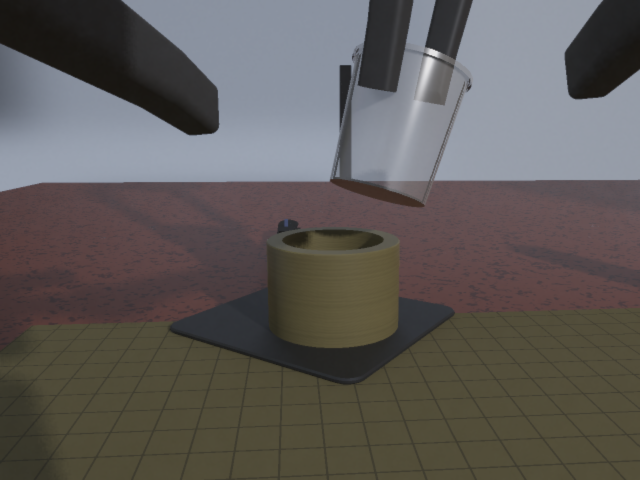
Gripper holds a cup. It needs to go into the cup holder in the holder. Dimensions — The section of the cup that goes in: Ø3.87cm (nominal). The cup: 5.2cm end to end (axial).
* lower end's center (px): (376, 193)
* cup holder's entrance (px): (332, 239)
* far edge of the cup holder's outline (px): (334, 229)
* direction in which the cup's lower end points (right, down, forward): [-0.27, 0.96, -0.03]
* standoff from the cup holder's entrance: 20.2 mm
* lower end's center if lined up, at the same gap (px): (332, 190)
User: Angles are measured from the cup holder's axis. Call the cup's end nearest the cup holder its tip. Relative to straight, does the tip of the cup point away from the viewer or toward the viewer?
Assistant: toward
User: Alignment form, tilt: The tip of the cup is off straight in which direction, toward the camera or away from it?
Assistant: The tip is off straight by 14° toward the camera.
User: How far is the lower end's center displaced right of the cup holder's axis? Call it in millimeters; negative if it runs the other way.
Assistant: 17.7
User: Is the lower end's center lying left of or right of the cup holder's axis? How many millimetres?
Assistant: right, 17.7 mm
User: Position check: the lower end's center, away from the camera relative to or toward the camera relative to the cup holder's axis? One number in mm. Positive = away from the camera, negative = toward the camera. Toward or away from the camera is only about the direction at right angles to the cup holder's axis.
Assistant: -8.6
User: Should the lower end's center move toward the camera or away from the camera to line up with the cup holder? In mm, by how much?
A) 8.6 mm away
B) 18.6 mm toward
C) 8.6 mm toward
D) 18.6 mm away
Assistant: A
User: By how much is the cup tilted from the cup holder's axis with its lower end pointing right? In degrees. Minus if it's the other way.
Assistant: -16
